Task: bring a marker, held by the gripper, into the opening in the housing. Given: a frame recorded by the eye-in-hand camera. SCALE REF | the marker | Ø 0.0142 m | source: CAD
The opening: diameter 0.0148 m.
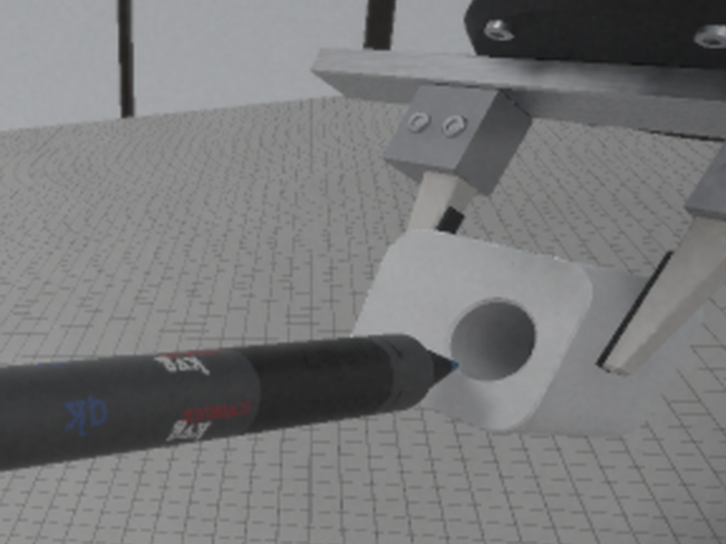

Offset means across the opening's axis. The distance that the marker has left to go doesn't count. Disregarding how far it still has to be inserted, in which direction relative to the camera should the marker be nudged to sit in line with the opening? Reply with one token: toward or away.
toward

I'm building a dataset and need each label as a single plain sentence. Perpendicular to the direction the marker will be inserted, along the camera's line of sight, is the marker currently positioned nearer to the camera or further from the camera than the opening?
It is positioned further from the camera.

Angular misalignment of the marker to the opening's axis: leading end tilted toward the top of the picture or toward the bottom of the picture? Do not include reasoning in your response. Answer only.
up

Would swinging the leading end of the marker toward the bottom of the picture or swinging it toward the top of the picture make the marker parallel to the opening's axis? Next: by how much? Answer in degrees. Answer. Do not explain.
down, 7°

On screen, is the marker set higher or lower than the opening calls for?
lower

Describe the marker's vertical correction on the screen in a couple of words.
Move it up
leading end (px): (455, 365)
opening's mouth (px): (489, 341)
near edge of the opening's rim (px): (532, 345)
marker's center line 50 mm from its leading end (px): (281, 386)

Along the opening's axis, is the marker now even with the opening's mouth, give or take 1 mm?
yes
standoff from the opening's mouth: 0.2 mm
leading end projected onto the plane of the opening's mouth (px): (455, 365)
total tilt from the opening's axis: 7°
